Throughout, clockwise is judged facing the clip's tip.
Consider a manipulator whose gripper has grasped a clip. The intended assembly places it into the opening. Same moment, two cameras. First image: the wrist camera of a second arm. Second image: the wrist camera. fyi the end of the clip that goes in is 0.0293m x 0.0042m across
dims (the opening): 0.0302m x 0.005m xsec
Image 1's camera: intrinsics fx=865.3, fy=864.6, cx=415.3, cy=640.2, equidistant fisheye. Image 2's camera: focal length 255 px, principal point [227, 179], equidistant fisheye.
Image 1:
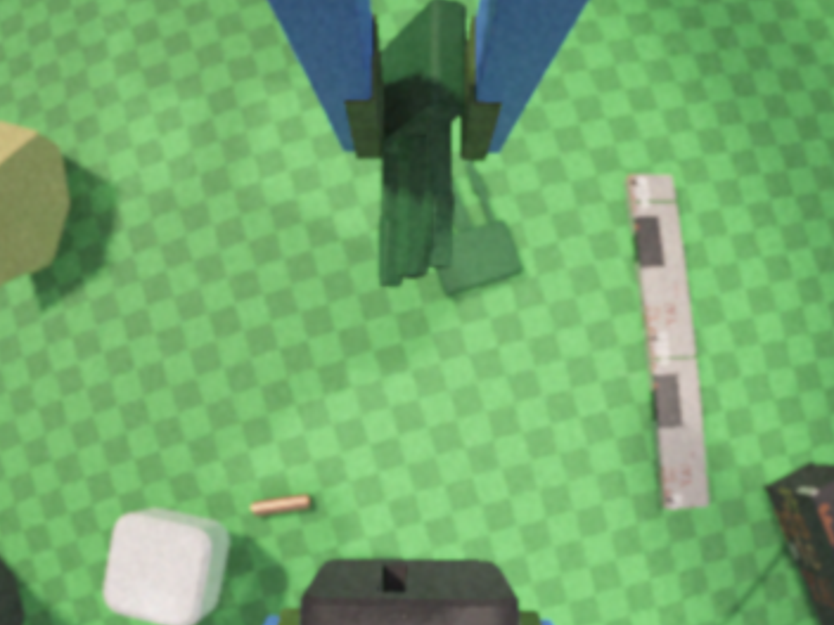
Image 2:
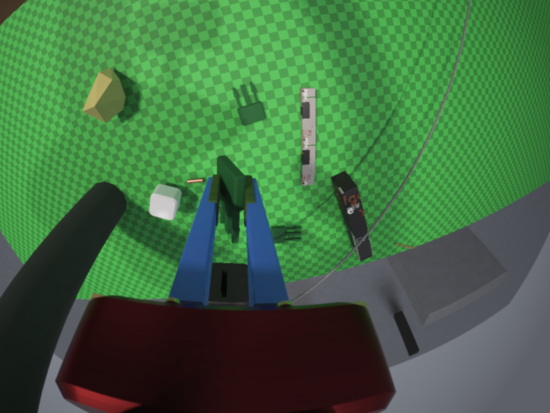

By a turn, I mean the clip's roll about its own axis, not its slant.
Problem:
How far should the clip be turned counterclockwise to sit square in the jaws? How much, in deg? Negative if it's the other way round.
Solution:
21.9

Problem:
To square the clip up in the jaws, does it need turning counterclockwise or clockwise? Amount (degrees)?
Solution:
21.9° counterclockwise
